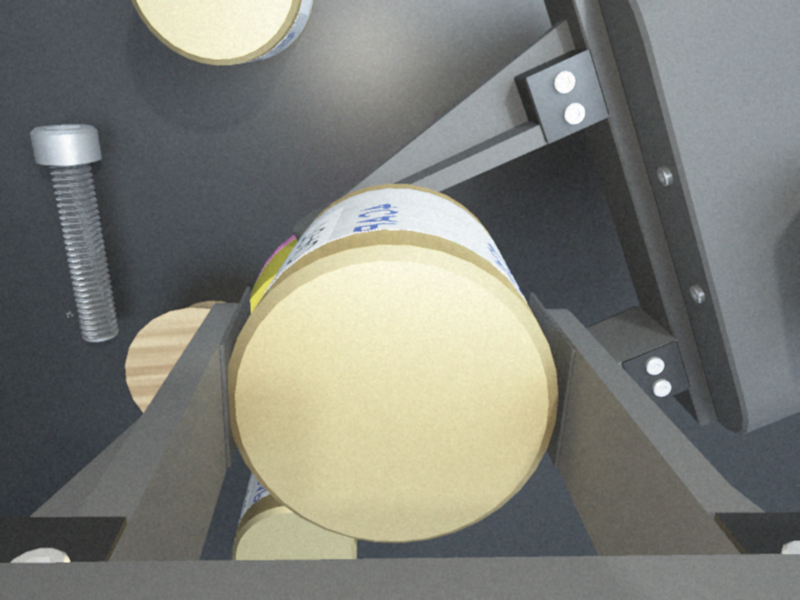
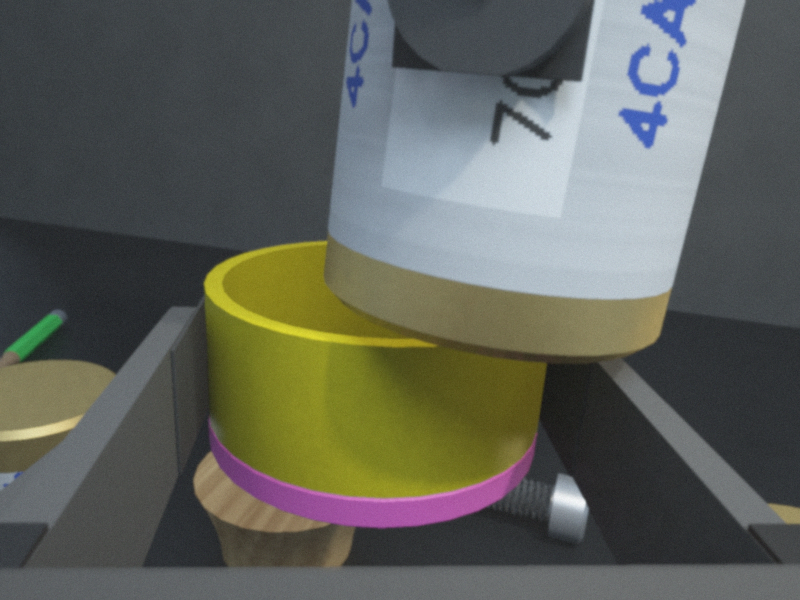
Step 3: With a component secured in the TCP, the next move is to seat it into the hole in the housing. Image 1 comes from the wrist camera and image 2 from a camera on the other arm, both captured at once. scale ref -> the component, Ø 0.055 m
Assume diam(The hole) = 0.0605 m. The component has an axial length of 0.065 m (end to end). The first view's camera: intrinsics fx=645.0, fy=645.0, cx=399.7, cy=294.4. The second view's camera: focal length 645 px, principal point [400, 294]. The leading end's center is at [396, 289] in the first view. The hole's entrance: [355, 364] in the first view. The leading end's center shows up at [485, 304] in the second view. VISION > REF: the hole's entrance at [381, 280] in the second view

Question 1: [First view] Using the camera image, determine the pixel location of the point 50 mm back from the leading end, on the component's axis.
[393, 372]

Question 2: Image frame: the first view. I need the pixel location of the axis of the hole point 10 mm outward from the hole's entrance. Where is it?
[355, 382]

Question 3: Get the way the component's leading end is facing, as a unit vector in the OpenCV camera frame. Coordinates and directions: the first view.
[0.01, -0.32, 0.95]

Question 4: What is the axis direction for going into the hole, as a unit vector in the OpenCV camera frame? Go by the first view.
[-0.06, -0.37, 0.93]

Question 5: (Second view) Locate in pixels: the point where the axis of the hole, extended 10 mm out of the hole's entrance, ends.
[384, 230]

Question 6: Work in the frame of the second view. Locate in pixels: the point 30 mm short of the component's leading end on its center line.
[517, 122]

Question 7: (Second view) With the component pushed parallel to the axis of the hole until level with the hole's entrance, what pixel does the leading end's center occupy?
[484, 317]

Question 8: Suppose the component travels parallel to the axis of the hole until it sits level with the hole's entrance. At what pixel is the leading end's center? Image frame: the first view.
[395, 285]

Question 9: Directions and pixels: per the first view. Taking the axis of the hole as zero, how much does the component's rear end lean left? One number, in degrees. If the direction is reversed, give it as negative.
4

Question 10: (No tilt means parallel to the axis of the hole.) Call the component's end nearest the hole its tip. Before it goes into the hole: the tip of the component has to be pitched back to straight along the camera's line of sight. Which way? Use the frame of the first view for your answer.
Toward the lens

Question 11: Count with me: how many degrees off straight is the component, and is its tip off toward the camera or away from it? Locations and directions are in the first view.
3 degrees, away from the camera.

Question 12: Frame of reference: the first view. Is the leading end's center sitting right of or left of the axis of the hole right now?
Right

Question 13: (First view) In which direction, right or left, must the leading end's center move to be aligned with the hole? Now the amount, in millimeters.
Left, 12 mm

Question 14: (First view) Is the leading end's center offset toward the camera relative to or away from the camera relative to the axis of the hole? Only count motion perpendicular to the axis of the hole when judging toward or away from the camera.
Toward

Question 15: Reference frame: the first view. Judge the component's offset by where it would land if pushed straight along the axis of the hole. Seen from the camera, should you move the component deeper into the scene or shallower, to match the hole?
Deeper
